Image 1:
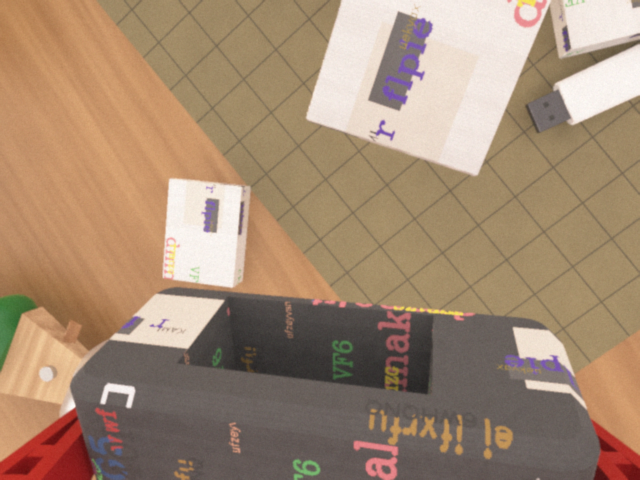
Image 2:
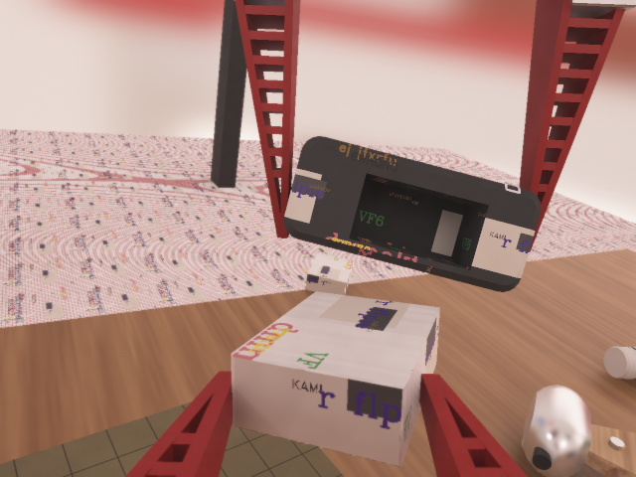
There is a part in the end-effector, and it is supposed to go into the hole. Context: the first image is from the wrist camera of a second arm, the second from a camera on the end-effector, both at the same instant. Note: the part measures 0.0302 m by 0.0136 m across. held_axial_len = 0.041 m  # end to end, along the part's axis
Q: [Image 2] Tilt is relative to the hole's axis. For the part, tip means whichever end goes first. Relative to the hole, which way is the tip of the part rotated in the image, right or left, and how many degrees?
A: Right, 20 degrees
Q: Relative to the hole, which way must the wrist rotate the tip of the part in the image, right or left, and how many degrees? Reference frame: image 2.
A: Left, 20 degrees
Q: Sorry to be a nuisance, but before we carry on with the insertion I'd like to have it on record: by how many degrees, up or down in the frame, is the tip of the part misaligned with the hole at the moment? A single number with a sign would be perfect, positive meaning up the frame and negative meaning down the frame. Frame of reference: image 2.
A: +5°
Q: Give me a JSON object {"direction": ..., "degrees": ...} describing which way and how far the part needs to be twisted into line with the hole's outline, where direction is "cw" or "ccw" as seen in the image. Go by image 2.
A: {"direction": "cw", "degrees": 12}
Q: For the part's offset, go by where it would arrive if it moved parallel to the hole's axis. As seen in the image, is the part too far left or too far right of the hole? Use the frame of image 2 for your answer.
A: Too far left
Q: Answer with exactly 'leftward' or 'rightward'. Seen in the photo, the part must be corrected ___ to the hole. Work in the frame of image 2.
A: rightward
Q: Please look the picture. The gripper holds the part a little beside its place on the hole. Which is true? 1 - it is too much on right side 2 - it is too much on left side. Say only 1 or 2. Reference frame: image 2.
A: 2
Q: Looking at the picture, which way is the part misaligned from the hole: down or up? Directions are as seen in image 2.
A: Down
